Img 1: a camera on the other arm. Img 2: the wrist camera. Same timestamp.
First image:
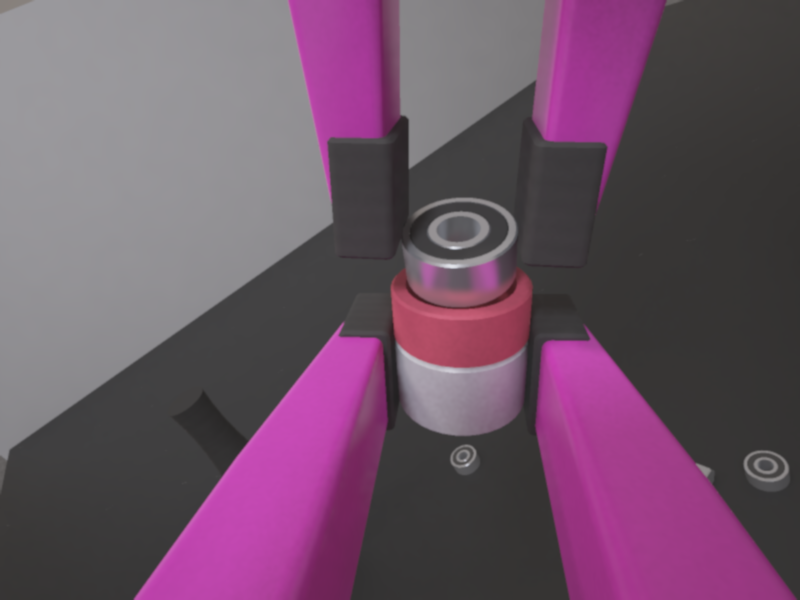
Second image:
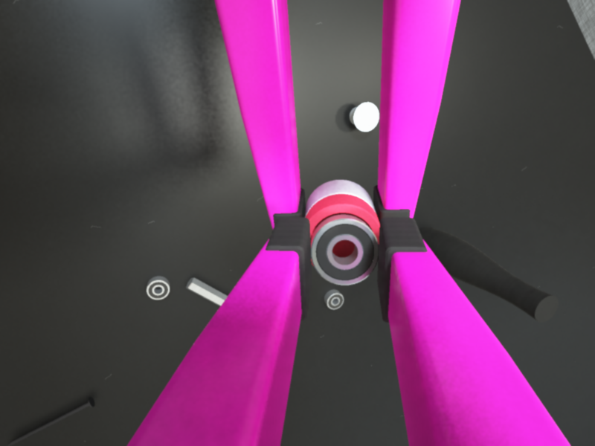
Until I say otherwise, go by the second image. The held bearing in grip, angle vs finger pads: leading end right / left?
left
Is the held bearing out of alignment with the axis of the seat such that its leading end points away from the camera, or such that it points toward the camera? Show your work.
If it were straight, the held bearing would be seen about 27° from end-on
It's seen about 13° from end-on
Its back end leans 27 - 13 = 14° toward the camera, so its leading end points away from the camera
Final answer: away
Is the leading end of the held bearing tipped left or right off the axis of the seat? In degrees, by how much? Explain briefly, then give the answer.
Leading end at (342, 245)
10 mm back along its center line: (345, 254)
If it were straight, that would be at (344, 263)
The difference has a component of 2.2 px right
At about 3.94 px/mm, that's 2.2 / 3.94 = 0.6 mm
Its back end leans asin(0.6 / 10) = 3° that way, so its leading end points left
Final answer: left, 3 degrees
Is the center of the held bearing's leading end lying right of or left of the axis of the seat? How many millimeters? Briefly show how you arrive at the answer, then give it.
Leading end at (342, 245), seat at (342, 242)
Gap along the axis ≈ 2.3 mm
Pushed straight in, it lands at (342, 242)
Its miss has a component of 0.0 px left
Scale that way ≈ 3.52 px/mm
Offset = 0.0 / 3.52 = 0.0 mm
Final answer: 0.0 mm
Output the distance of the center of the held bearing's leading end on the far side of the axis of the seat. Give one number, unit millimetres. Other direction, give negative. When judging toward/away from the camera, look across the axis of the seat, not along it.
0.0
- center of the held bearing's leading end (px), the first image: (460, 269)
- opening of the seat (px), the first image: (460, 281)
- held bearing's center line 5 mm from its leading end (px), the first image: (459, 244)
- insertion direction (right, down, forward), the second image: [0.06, -0.40, 0.92]
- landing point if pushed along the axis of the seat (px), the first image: (460, 281)
